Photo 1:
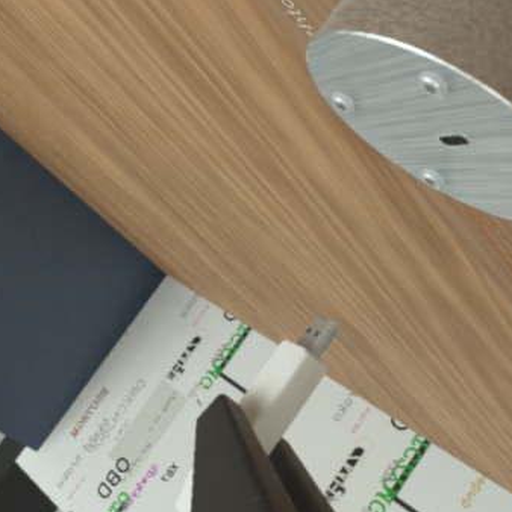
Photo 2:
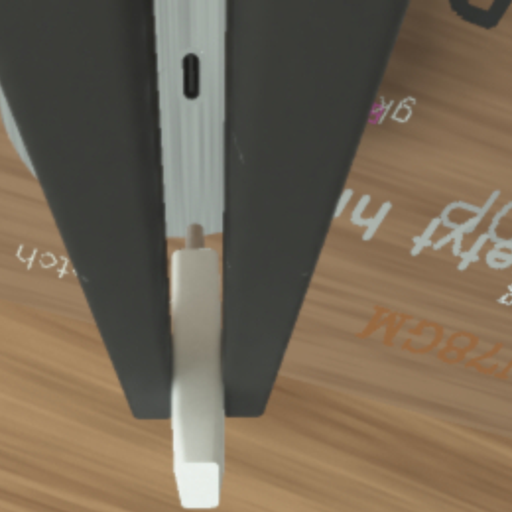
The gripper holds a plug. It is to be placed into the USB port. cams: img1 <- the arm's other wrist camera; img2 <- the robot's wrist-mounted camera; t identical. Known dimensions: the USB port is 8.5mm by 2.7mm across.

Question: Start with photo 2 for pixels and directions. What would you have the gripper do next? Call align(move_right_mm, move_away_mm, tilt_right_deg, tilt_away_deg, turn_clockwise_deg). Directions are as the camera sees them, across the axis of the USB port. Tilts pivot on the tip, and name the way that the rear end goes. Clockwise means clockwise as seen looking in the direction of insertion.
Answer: align(-0.1, 0.0, 0, 0, 0)
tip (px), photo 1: (328, 321)
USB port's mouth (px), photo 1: (453, 140)
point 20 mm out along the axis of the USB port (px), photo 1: (394, 225)
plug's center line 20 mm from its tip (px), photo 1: (264, 411)
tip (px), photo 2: (195, 246)
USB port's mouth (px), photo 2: (191, 76)
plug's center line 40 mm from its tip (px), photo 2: (199, 466)
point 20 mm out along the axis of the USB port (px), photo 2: (192, 151)
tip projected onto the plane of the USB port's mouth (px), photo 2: (191, 76)
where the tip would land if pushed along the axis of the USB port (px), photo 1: (454, 140)
